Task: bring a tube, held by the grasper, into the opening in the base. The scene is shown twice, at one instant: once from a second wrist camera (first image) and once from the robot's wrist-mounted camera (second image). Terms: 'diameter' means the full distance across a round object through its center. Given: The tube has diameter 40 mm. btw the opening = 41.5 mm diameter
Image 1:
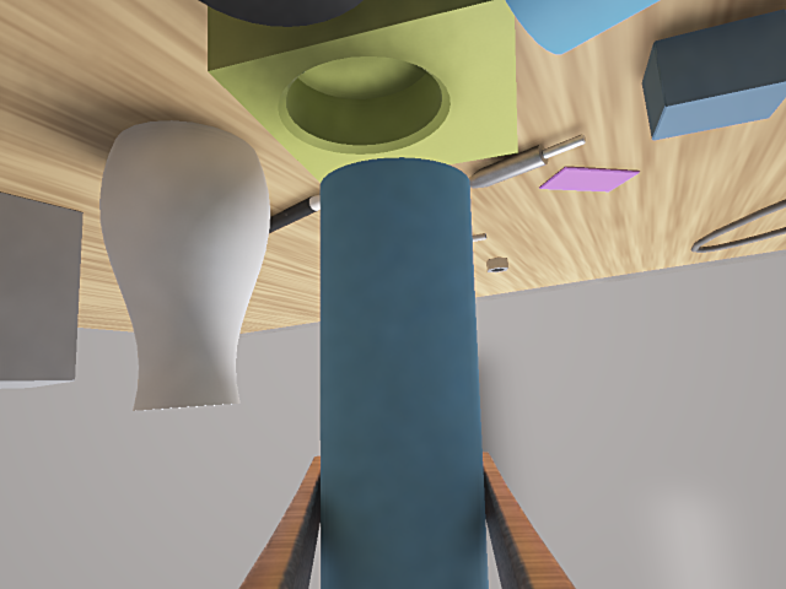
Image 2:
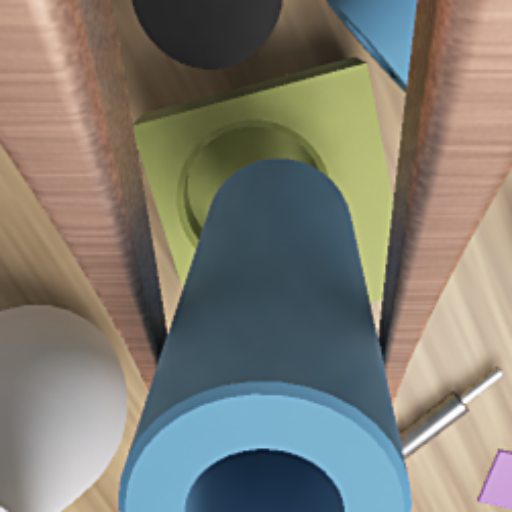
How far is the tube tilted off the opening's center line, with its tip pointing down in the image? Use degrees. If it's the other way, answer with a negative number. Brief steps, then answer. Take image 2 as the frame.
Tip at (279, 233)
50 mm back along its center line: (275, 302)
If it were straight, that would be at (286, 292)
The difference has a component of 9.4 px down in the image
At about 4.39 px/mm, that's 9.4 / 4.39 = 2.1 mm
Its tail end leans asin(2.1 / 50) = 2° that way, so its tip points up in the image
Answer: -2
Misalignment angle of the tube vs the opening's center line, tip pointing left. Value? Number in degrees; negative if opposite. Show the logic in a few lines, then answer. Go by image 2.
Tip at (279, 233)
50 mm back along its center line: (275, 302)
If it were straight, that would be at (286, 292)
The difference has a component of 10.7 px left
At about 4.6 px/mm, that's 10.7 / 4.6 = 2.3 mm
Its tail end leans asin(2.3 / 50) = 3° that way, so its tip points right
Answer: -3
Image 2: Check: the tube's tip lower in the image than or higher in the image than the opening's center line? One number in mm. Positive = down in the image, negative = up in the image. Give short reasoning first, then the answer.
Tip at (279, 233), opening at (254, 201)
Gap along the axis ≈ 20.3 mm
Pushed straight in, it lands at (277, 215)
Its miss has a component of 13.8 px down in the image
Scale that way ≈ 3.42 px/mm
Offset = 13.8 / 3.42 = 4.0 mm
Answer: 4.0
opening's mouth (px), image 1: (365, 113)
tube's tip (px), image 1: (395, 189)
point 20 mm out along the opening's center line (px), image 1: (369, 183)
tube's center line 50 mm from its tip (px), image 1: (399, 377)
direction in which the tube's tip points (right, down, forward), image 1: [-0.02, -0.99, 0.14]
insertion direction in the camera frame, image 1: [-0.07, -0.98, 0.18]
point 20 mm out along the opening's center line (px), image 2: (255, 218)
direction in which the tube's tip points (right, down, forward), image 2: [0.00, -0.47, 0.88]
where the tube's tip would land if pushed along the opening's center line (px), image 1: (389, 120)
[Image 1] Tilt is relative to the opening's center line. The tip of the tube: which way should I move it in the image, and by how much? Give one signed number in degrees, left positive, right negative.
3°
